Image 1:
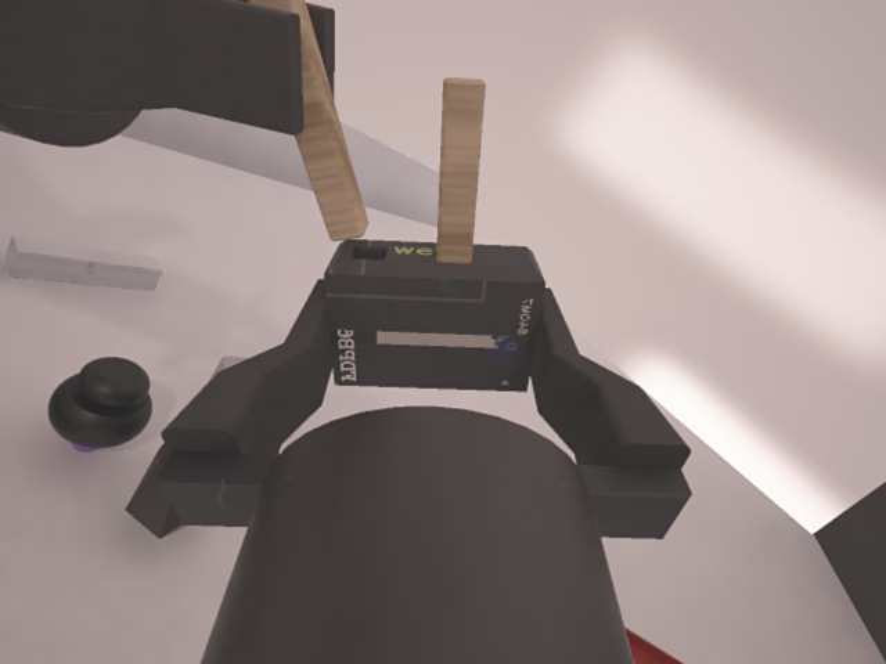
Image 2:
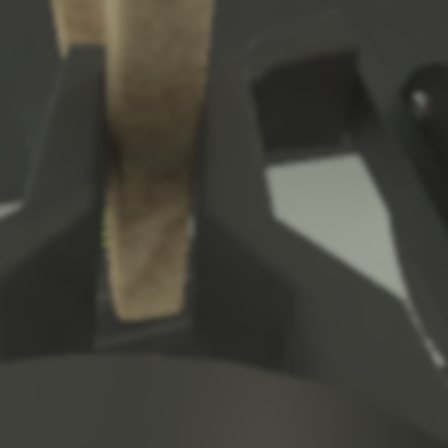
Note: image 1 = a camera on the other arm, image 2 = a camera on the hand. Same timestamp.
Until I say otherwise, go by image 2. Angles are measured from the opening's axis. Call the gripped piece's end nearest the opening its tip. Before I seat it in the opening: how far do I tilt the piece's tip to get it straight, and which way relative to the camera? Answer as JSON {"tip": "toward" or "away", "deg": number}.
{"tip": "toward", "deg": 12.6}
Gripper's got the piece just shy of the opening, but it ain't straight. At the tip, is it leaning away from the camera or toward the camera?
Away
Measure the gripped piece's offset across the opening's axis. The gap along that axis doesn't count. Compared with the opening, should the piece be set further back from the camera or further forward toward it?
Further back
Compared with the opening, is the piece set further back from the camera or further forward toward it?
Further forward
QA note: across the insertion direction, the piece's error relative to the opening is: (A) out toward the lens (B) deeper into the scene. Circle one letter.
A
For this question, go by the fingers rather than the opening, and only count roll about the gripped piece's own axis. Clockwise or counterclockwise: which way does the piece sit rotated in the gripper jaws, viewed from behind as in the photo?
Counterclockwise
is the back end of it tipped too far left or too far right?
right
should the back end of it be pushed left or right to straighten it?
left
